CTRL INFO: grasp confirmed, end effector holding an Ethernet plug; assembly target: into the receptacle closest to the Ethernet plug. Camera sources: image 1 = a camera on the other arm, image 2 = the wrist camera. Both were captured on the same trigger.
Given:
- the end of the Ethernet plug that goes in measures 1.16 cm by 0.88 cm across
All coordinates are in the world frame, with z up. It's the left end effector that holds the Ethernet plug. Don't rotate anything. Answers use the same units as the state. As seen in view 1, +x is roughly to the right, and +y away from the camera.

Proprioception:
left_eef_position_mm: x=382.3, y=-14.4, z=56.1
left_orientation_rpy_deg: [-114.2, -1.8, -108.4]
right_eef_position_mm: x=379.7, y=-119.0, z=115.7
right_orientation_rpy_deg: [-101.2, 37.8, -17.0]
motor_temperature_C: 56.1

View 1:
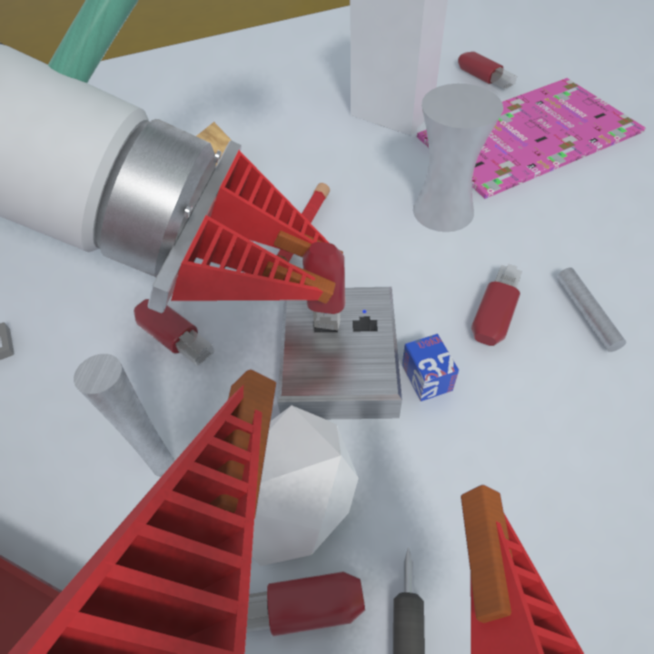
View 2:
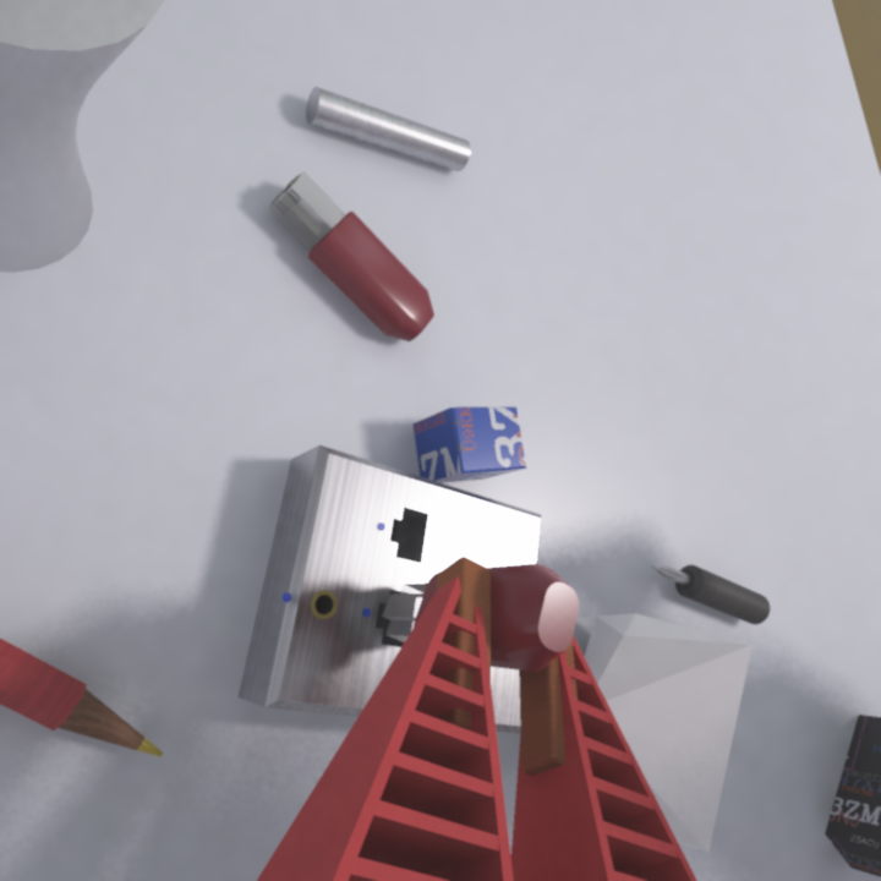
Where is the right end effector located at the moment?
x=379.7, y=-119.0, z=115.7
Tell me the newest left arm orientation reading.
[-114.2, -1.8, -108.4]
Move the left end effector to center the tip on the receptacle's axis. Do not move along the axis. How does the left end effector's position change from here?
x=-1.0, y=0.2, z=0.0
